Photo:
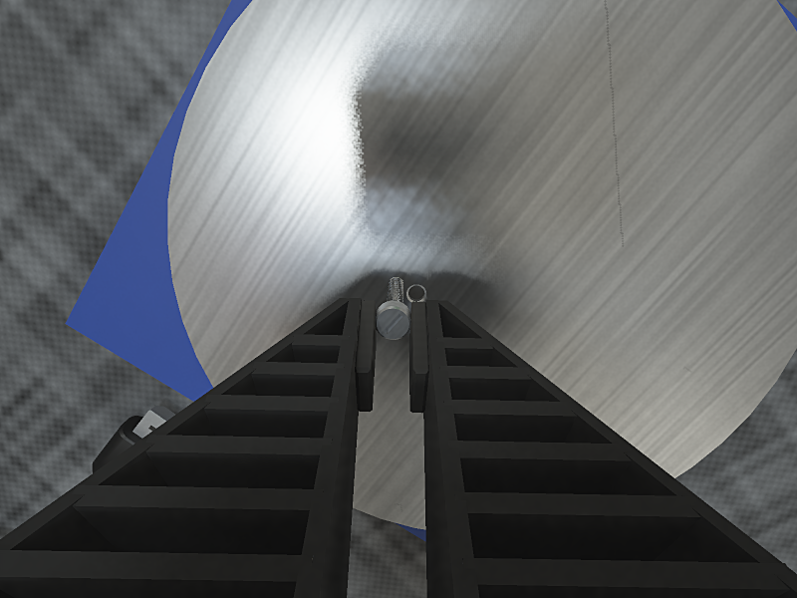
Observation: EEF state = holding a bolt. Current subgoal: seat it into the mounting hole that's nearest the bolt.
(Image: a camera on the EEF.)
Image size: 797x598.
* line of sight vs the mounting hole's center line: 17 degrees

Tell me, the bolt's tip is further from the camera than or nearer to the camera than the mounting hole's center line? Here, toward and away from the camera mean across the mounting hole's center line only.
nearer

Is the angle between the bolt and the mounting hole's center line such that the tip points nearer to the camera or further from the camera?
nearer

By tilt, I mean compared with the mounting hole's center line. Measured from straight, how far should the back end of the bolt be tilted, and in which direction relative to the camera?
2°, toward the camera
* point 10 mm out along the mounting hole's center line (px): [416, 309]
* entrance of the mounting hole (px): [416, 294]
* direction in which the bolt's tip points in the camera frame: [0.02, -0.34, 0.94]
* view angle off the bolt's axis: 18 degrees
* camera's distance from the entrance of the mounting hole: 9.8 cm

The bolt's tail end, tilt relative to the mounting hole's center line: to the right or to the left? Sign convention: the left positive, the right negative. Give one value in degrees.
-1
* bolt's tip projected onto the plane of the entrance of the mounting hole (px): [397, 276]

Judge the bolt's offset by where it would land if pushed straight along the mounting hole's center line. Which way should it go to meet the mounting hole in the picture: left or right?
Right

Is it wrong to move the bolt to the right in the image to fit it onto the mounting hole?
No
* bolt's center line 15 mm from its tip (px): [393, 312]
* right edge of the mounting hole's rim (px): [424, 294]
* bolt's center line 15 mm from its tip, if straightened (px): [392, 308]
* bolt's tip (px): [396, 283]
